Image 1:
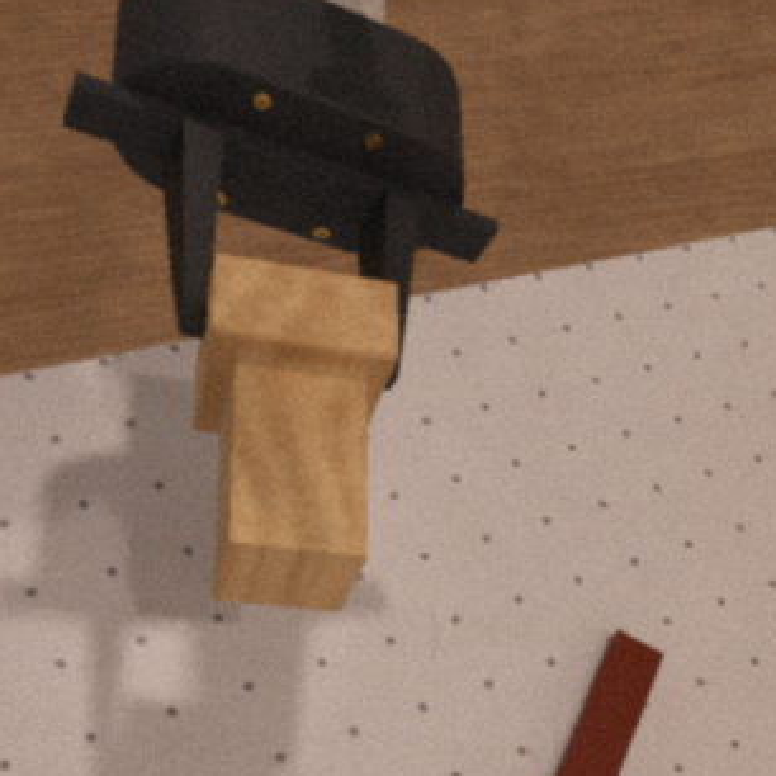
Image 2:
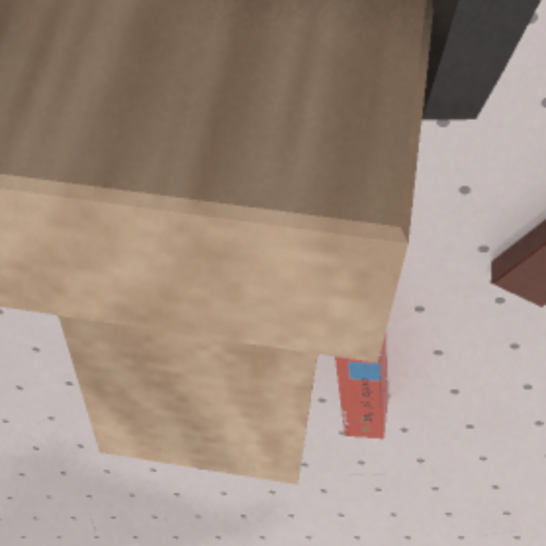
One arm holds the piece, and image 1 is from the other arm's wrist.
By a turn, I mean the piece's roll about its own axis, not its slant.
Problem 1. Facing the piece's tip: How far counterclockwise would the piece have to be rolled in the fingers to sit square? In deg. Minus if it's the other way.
-11
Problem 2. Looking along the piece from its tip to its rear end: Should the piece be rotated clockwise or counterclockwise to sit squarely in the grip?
Clockwise
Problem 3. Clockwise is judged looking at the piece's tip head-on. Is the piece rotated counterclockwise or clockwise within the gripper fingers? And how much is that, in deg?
11° counterclockwise
